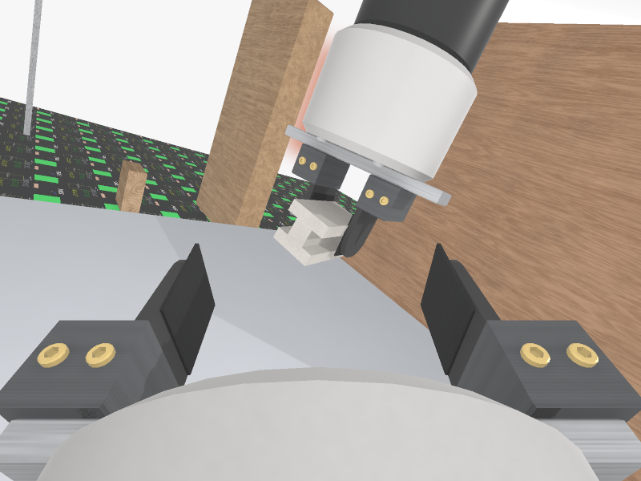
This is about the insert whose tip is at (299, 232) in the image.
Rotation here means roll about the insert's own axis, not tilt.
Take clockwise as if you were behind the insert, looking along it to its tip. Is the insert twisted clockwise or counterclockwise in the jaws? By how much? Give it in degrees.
counterclockwise, 9°

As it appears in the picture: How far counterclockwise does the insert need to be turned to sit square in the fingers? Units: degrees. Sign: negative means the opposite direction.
9

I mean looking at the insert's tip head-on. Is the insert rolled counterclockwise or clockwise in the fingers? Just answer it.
clockwise
